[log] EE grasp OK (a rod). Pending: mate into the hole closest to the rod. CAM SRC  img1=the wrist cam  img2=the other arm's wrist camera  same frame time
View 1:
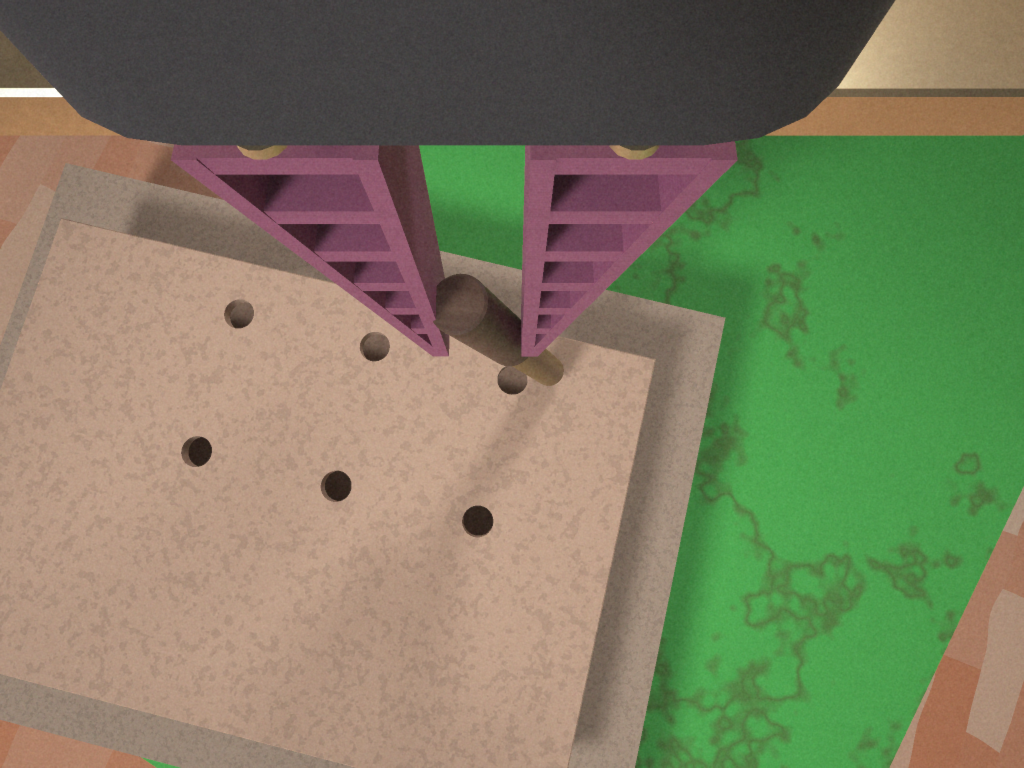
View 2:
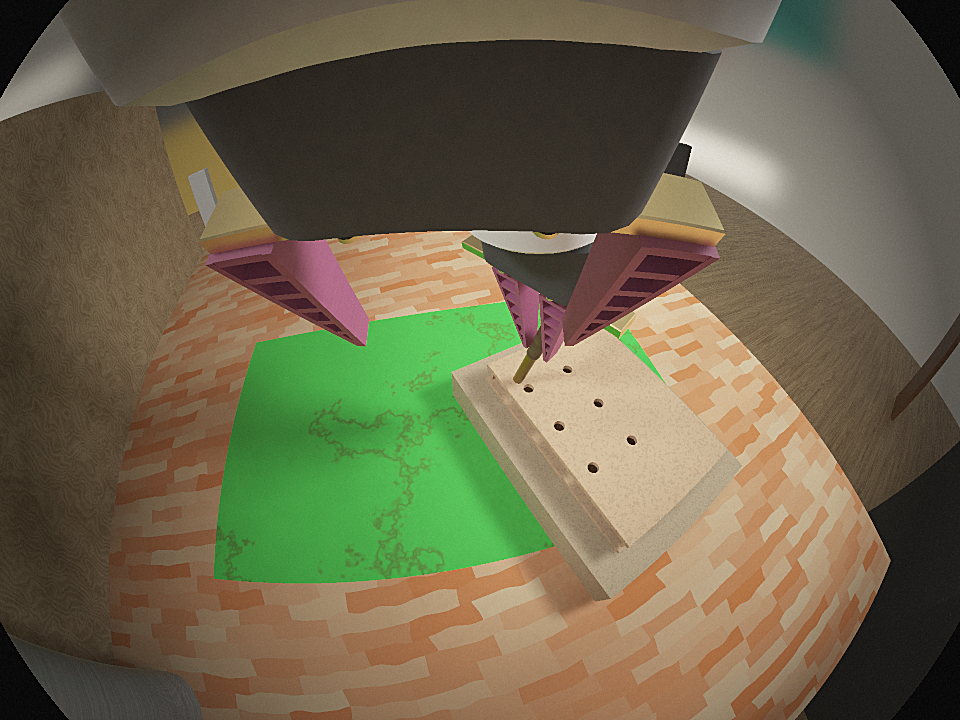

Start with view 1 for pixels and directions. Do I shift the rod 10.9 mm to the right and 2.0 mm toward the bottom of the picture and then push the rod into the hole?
No. That move goes the wrong way. Tilt the rod's top 15.6° to the right, pivoting on its leading end. Shift the rod 10.9 mm to the left and 2.0 mm toward the bottom of the picture. Then guide it straight in.
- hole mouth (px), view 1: [512, 379]
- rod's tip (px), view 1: [549, 371]
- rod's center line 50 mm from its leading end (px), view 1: [500, 335]
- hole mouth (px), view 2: [528, 388]
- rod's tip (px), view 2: [518, 379]
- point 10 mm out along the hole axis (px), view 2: [529, 380]
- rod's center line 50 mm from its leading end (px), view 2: [536, 347]
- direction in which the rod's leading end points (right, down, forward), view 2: [-0.18, 0.50, 0.85]
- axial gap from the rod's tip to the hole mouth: 4.4 mm
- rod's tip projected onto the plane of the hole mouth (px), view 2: [517, 382]
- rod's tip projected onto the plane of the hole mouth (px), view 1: [548, 373]
